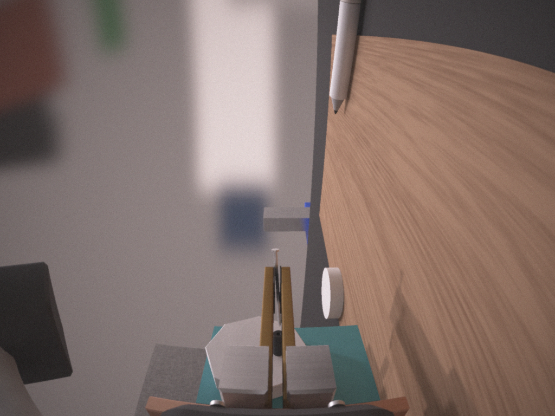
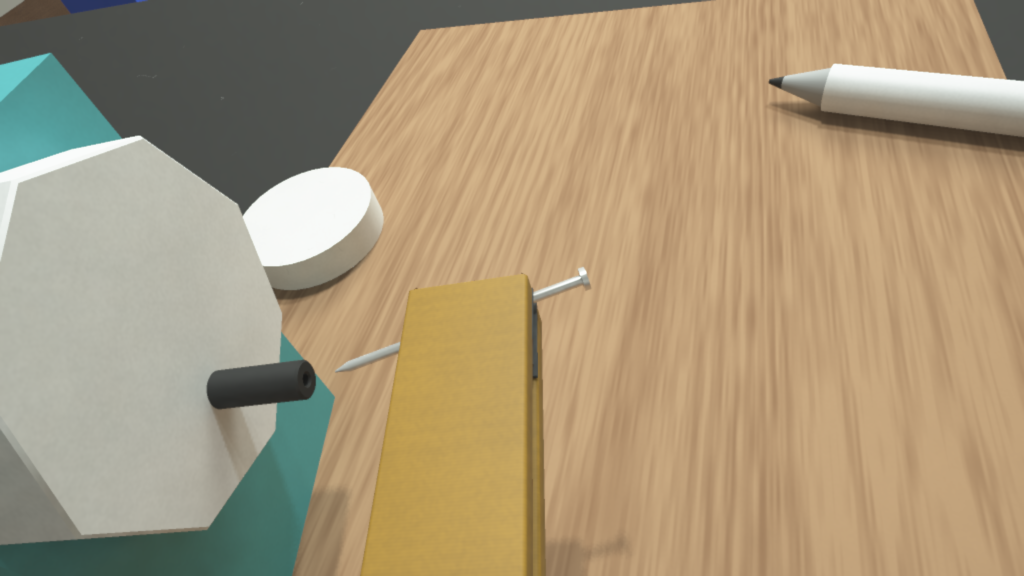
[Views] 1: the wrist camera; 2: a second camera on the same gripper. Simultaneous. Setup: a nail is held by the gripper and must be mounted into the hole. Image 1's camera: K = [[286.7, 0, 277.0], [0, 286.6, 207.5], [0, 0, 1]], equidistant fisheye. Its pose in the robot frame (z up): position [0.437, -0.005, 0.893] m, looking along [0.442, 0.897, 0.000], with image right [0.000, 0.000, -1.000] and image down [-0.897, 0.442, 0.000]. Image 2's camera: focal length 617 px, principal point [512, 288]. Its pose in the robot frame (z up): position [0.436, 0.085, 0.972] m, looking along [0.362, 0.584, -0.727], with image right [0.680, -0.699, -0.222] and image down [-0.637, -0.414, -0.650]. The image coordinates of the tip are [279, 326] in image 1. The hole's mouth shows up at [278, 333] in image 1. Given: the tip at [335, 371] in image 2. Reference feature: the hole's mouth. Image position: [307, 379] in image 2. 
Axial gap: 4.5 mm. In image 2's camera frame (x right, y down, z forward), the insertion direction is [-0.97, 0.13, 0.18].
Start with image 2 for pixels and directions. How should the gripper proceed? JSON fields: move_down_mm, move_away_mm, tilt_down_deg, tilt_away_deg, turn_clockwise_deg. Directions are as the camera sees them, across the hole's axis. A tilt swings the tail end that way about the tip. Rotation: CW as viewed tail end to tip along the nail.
{"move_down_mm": 0.8, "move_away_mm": -1.6, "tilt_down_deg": 13, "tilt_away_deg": -6, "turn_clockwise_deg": 0}
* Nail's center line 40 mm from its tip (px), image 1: [276, 260]
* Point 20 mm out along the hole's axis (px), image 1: [278, 308]
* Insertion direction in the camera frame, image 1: [0.00, 0.94, 0.35]
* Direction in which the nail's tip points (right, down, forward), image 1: [0.05, 0.99, 0.11]
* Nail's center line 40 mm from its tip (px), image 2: [552, 290]
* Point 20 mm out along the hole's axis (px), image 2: [417, 366]
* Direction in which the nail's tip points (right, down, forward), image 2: [-0.94, 0.35, 0.05]
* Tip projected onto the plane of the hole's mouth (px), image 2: [311, 374]
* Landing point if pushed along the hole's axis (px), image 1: [279, 331]
